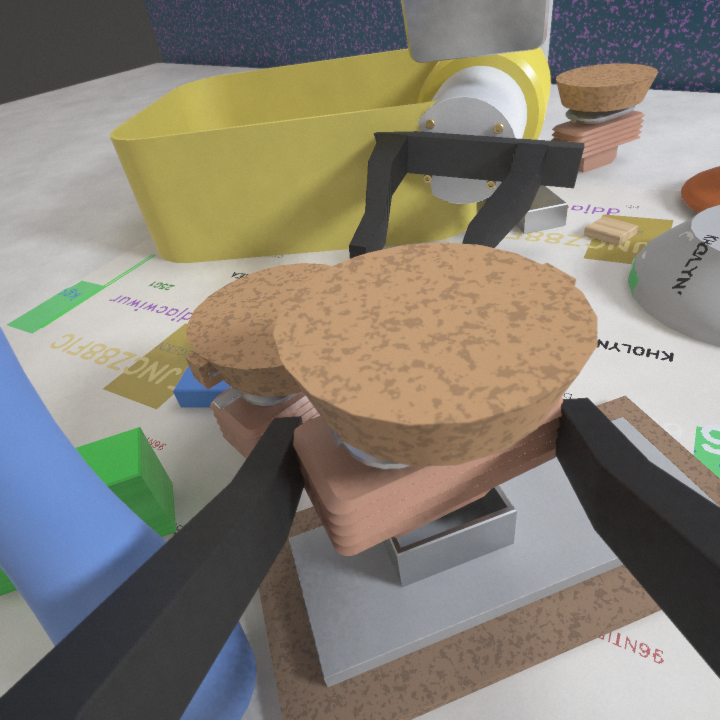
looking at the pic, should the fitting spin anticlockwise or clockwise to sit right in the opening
clockwise
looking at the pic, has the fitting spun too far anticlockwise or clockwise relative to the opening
anticlockwise
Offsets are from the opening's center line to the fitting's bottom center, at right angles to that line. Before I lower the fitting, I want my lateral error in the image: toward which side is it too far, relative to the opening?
The left.
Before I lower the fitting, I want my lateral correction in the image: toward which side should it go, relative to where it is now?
The right.
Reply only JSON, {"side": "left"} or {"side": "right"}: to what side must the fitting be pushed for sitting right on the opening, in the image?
{"side": "right"}
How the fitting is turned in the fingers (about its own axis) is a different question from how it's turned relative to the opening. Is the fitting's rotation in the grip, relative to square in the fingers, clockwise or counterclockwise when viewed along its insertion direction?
Counterclockwise
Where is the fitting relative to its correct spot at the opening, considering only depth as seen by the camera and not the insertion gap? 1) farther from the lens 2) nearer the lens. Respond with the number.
2
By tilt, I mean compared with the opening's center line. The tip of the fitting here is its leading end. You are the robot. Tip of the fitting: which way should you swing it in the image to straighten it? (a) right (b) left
a
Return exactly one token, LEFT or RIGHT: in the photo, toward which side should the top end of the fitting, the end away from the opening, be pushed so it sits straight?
LEFT
